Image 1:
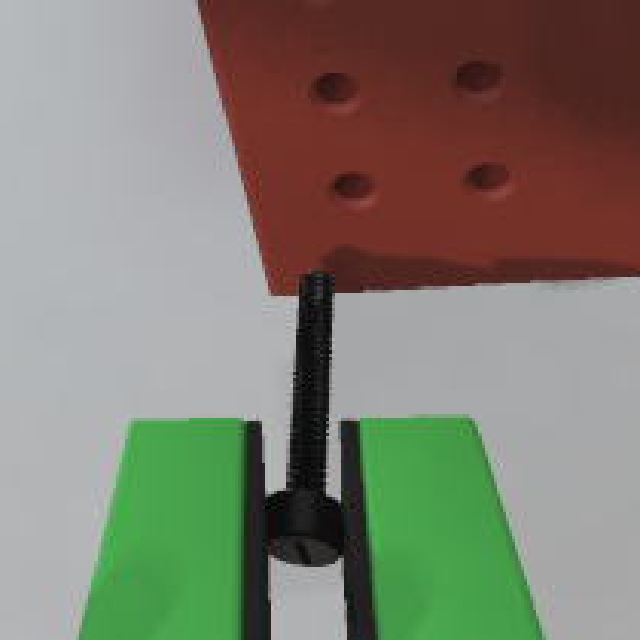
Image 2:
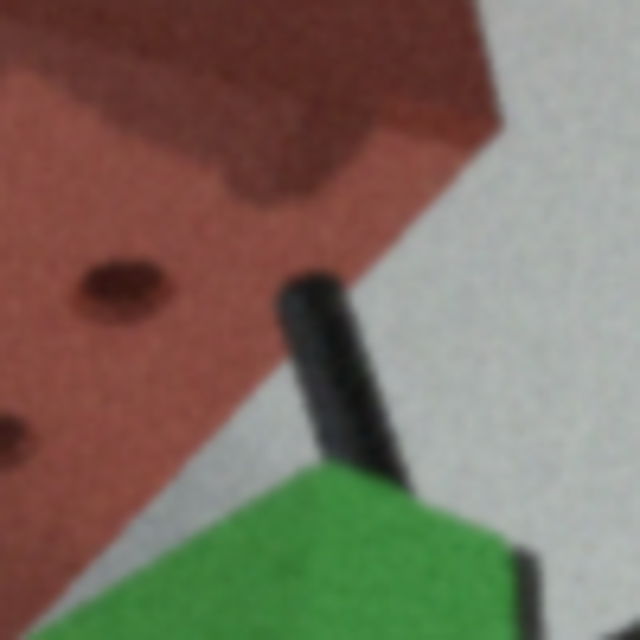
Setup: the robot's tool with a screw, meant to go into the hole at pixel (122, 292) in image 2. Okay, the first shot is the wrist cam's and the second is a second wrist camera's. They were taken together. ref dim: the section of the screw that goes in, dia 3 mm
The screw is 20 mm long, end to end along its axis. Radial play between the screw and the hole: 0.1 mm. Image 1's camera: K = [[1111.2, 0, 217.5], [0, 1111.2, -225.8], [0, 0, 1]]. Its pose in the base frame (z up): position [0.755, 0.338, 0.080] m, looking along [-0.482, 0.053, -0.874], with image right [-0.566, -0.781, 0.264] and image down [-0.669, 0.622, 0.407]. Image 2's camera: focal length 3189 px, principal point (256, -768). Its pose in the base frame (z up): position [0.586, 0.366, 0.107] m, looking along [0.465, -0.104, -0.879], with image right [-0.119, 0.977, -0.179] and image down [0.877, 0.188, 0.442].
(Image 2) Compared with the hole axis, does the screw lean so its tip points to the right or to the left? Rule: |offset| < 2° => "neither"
Left

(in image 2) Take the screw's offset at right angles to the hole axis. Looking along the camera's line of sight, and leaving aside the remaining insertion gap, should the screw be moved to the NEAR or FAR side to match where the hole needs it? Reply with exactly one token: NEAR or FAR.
FAR
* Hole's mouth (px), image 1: (354, 191)
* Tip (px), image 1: (317, 279)
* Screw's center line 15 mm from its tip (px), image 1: (306, 477)
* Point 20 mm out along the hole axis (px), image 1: (363, 432)
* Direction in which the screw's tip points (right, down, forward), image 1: [0.12, -0.60, 0.79]
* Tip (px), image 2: (308, 293)
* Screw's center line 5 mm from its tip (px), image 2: (344, 402)
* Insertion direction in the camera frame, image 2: [-0.12, -0.60, 0.79]
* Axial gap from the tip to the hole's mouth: 3 mm
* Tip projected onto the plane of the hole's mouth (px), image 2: (297, 221)
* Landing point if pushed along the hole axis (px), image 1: (317, 246)
